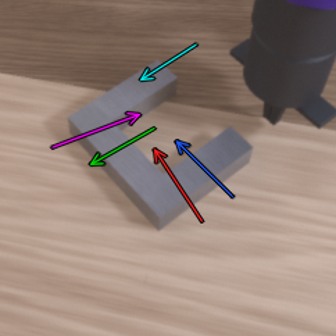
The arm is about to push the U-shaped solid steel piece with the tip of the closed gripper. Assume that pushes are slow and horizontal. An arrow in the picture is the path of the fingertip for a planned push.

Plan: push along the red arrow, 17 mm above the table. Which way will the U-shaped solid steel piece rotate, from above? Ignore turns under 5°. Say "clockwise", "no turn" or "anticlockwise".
no turn
